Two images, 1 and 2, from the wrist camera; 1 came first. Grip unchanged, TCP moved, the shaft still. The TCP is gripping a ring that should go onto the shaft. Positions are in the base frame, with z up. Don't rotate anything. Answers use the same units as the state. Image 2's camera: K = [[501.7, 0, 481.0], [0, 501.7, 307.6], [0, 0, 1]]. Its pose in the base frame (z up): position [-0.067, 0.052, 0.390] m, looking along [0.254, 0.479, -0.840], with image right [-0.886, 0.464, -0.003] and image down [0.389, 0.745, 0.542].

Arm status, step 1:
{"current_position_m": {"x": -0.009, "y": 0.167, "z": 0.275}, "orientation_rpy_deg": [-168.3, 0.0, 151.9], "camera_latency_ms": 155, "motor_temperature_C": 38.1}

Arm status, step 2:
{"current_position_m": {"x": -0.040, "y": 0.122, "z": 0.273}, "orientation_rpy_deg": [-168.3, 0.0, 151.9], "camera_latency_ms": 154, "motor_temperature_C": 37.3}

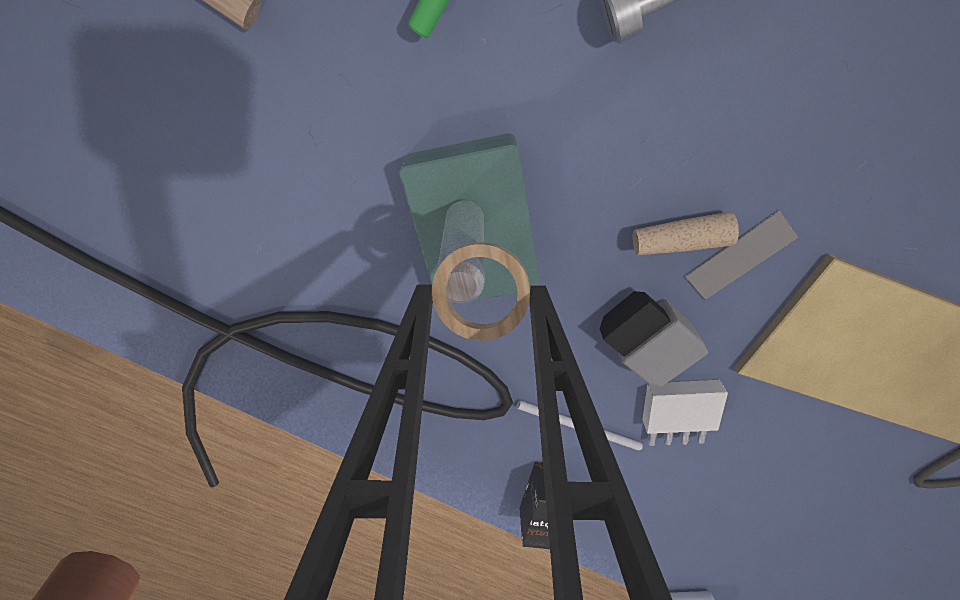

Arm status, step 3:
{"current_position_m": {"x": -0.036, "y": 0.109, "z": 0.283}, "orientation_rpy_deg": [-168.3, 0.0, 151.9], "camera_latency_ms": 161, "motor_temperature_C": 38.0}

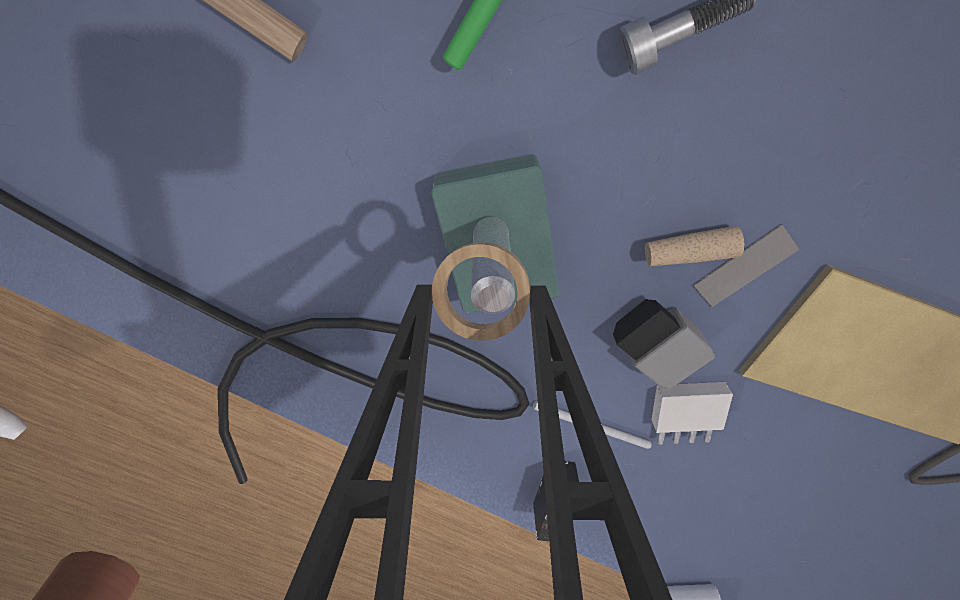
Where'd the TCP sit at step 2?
{"x": -0.040, "y": 0.122, "z": 0.273}
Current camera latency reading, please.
161 ms
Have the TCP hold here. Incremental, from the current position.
{"x": 0.000, "y": 0.000, "z": 0.000}
